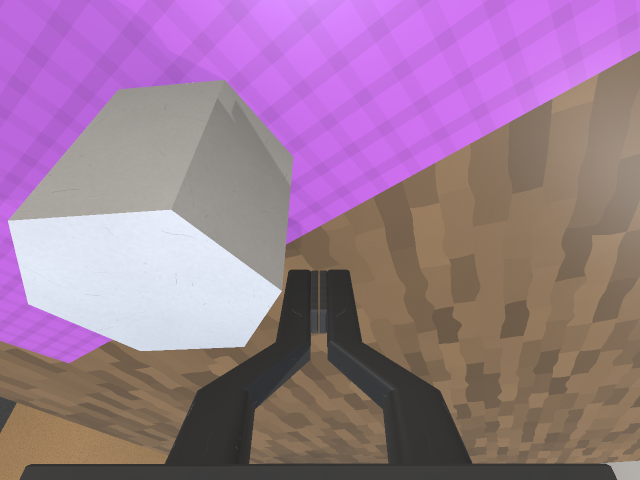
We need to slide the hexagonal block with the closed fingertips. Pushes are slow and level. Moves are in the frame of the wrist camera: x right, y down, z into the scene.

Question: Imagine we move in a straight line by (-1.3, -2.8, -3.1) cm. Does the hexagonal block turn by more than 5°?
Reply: Yes.

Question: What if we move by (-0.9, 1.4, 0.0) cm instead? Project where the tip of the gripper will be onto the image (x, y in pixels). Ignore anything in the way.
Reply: (289, 326)

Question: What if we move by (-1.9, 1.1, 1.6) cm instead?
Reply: (265, 309)

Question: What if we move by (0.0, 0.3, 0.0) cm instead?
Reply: (319, 290)

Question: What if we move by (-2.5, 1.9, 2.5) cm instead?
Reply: (252, 324)
